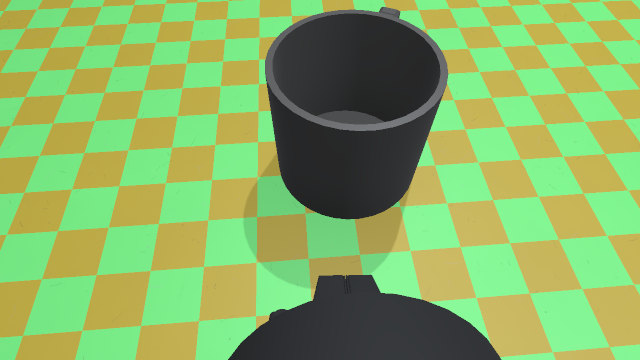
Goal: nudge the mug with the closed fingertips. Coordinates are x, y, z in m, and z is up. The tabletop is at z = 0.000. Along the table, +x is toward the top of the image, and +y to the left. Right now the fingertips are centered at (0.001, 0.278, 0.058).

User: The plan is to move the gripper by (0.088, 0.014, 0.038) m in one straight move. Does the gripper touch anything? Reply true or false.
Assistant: false

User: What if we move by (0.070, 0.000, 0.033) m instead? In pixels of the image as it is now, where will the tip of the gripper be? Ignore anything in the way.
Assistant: (343, 83)

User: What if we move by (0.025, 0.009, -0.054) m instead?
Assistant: (319, 273)

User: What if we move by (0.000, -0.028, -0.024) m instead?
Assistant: (408, 305)

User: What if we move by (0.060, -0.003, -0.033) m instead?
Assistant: (343, 193)

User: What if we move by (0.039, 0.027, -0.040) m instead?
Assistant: (284, 235)

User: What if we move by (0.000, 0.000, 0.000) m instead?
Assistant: (346, 286)
